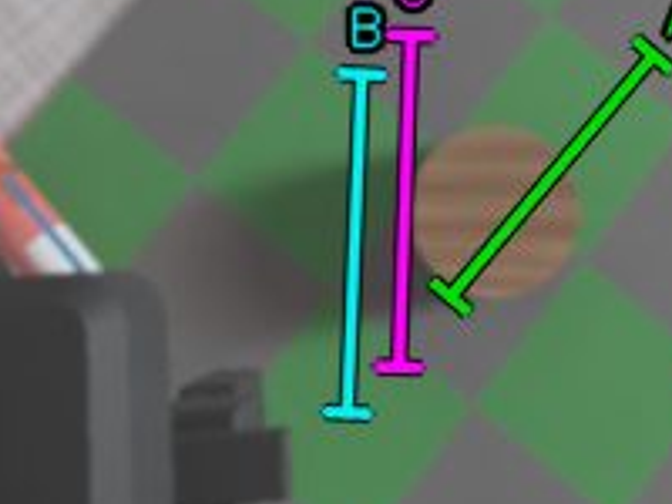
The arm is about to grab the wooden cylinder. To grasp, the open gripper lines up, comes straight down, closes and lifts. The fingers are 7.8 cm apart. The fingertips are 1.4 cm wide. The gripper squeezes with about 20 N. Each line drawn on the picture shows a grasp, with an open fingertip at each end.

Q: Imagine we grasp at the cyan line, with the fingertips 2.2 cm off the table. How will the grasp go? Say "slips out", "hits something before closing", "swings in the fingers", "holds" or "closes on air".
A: closes on air
